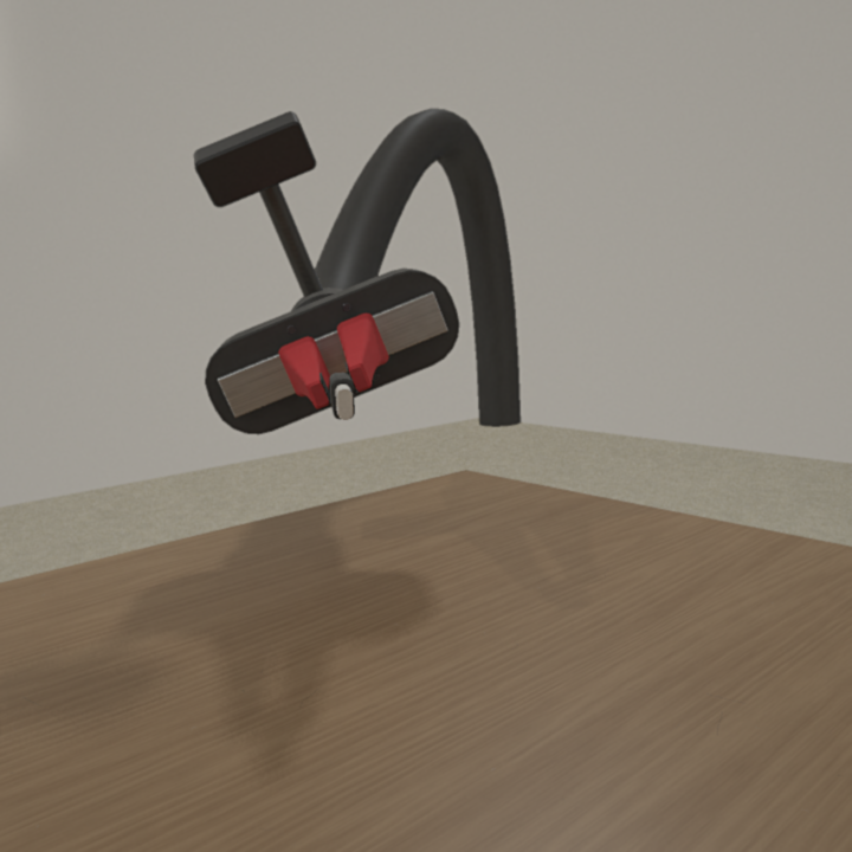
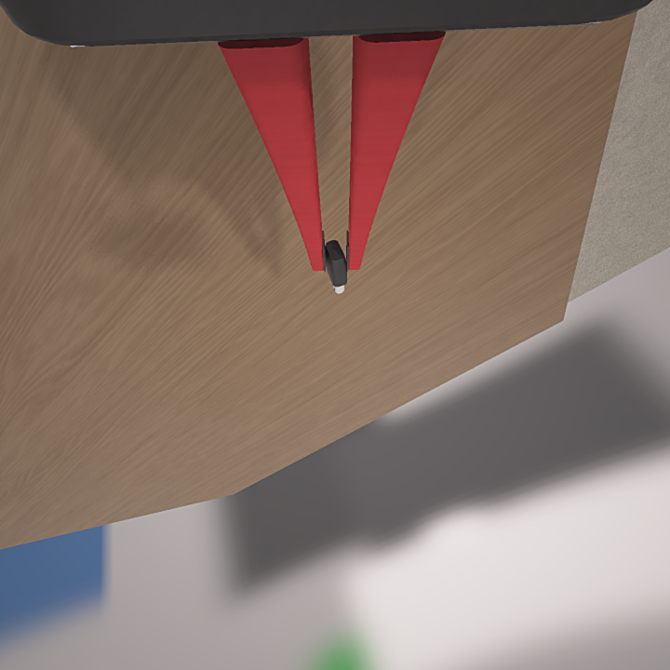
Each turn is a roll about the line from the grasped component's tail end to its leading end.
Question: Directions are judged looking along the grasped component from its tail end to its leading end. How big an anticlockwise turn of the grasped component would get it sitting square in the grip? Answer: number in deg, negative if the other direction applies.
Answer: -19
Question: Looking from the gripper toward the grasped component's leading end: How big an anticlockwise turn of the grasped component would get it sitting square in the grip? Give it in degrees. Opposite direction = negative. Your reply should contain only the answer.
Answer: -19
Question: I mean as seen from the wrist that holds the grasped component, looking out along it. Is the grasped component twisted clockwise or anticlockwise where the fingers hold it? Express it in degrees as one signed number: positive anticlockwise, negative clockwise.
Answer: 19
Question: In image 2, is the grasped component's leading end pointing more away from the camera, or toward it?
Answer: away
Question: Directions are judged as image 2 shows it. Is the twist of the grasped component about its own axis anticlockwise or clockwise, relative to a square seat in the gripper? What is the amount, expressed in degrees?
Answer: anticlockwise, 19°
